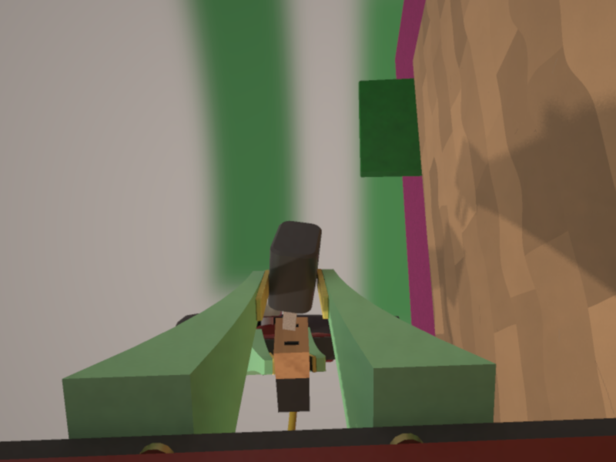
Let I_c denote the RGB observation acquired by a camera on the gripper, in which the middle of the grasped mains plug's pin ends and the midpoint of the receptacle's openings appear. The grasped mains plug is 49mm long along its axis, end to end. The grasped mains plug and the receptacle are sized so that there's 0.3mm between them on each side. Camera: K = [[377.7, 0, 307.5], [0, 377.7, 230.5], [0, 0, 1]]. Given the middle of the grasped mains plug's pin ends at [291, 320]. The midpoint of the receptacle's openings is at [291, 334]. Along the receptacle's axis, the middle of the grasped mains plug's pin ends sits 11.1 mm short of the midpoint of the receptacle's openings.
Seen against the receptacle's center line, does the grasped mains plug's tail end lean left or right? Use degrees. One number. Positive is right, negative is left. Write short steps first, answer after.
Tip at [291, 320]
30 mm back along its center line: [294, 271]
If it were straight, that would be at [288, 271]
The difference has a component of 5.8 px right
At about 2.14 px/mm, that's 5.8 / 2.14 = 2.7 mm
Its tail end leans asin(2.7 / 30) = 5° that way, so its tip points left
=> 5
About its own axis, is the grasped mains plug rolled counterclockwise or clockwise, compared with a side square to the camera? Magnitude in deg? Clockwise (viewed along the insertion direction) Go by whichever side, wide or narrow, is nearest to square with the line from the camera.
Clockwise, 6°
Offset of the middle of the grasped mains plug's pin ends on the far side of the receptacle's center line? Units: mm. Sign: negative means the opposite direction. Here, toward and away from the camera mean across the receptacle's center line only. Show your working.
Tip at [291, 320], receptacle at [291, 334]
Gap along the axis ≈ 11.1 mm
Pushed straight in, it lands at [291, 336]
Its miss has a component of 2.7 px to the near side
Scale that way ≈ 1.39 px/mm
Offset = 2.7 / 1.39 = 1.9 mm
=> -1.9
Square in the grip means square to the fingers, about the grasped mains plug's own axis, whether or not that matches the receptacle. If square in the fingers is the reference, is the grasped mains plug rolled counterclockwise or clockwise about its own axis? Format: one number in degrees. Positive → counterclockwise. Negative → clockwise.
-9
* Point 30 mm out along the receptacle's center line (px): [289, 288]
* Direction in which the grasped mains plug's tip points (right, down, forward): [-0.08, 0.87, 0.48]
